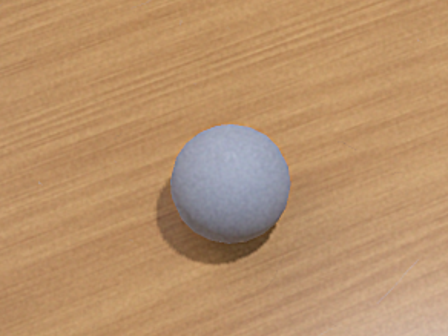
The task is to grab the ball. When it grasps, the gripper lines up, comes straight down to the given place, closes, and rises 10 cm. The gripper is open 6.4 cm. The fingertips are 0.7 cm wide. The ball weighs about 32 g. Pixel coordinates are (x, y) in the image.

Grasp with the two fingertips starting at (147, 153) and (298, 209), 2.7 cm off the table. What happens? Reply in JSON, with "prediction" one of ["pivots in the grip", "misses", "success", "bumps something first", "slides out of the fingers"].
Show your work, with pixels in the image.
Way in: clear.
The fingers overlap it by 2.0 cm from their tips.
Width at the pads: 4.5 cm
Once gripped, the pads press on it about 10° from head-on.
Weight: about 32 g
Center of mass: (230, 183), 0.2 cm horizontally from the middle of where it's gripped
The pads can hold that.
Answer: {"prediction": "success"}
